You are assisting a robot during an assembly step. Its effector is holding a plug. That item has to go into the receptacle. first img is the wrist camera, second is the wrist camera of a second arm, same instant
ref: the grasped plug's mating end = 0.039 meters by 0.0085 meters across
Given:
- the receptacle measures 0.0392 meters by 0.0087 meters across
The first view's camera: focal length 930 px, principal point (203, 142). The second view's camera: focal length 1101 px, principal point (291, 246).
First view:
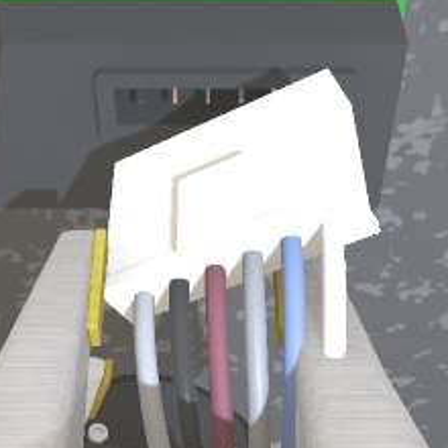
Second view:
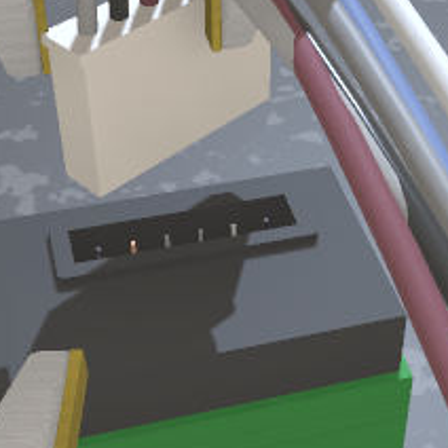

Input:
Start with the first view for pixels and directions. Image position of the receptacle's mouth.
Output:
(225, 107)

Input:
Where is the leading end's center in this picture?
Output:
(229, 133)

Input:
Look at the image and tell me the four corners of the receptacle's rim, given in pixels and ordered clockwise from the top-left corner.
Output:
(113, 88), (337, 88), (332, 125), (116, 125)

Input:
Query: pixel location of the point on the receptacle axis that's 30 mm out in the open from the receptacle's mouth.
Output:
(228, 234)

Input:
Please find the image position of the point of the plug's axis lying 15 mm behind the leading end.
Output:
(231, 201)

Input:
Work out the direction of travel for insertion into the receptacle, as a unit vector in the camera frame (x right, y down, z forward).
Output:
[0.00, -0.68, 0.73]

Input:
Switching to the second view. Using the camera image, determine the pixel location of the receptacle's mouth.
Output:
(183, 227)

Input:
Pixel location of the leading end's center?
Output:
(172, 135)

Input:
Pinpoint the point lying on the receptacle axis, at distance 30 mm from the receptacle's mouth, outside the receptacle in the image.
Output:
(174, 83)

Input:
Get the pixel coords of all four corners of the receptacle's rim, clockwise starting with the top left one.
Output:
(67, 230), (284, 194), (297, 224), (74, 263)

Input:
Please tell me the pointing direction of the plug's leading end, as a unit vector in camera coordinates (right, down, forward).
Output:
[-0.02, 0.74, 0.67]

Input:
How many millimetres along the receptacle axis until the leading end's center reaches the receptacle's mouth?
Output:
15 mm

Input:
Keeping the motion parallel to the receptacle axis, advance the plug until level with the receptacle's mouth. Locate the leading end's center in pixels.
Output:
(177, 202)

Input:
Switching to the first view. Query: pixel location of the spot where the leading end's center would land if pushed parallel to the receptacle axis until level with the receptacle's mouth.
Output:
(227, 76)

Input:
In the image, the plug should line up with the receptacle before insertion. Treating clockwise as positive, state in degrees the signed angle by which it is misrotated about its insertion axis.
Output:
-31°

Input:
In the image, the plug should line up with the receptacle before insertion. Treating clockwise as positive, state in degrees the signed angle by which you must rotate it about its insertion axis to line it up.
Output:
+31°

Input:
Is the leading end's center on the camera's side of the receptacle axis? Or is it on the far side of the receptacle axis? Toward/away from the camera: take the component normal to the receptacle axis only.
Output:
Camera's side

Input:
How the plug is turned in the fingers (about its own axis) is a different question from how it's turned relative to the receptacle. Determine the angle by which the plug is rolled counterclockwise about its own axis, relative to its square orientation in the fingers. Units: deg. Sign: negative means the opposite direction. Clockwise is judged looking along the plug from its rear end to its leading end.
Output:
31
